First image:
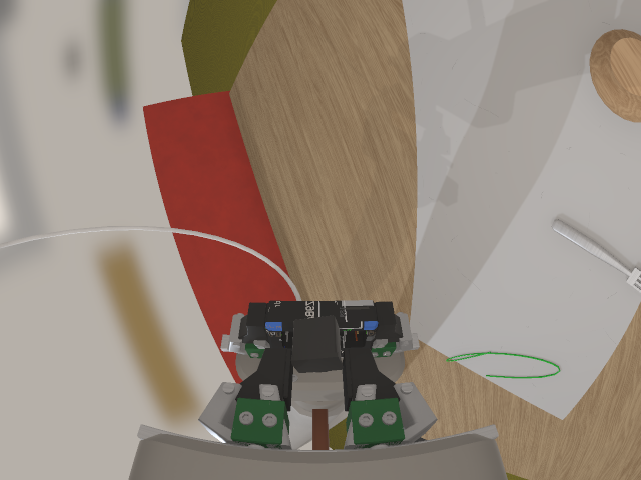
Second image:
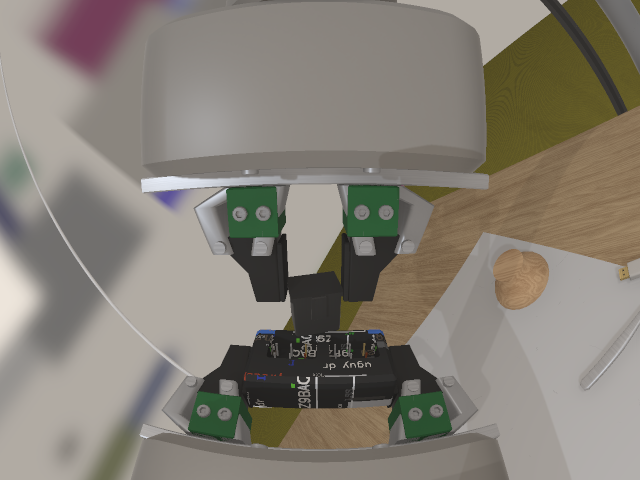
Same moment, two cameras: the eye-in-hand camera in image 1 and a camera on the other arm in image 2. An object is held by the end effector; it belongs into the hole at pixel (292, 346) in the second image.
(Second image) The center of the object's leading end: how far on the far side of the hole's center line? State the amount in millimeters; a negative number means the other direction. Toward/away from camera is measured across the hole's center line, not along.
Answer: 13.9
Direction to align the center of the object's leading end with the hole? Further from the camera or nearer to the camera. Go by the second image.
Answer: Nearer
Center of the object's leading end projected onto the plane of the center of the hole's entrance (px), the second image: [315, 325]
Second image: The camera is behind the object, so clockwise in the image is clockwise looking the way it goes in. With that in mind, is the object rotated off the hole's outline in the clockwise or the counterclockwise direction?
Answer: It's rotated off in the counterclockwise direction.
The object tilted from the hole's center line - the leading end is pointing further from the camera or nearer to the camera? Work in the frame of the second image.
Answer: Further
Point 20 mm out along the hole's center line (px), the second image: [290, 303]
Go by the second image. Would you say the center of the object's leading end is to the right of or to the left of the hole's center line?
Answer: Right
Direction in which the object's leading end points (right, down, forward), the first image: [-0.01, -0.67, 0.74]
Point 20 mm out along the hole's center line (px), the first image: [299, 374]
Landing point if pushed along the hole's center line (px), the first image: [317, 322]
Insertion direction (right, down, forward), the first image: [-0.02, -0.55, 0.83]
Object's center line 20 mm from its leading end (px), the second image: [314, 285]
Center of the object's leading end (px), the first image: [317, 325]
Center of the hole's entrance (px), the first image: [300, 340]
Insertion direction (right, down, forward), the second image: [0.00, 0.95, 0.31]
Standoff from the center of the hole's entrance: 1.6 mm
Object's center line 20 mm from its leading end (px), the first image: [317, 364]
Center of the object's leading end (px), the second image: [314, 322]
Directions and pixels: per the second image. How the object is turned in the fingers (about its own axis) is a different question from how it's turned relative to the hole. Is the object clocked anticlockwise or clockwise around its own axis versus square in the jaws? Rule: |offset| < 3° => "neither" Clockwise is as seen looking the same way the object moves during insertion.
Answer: Anticlockwise
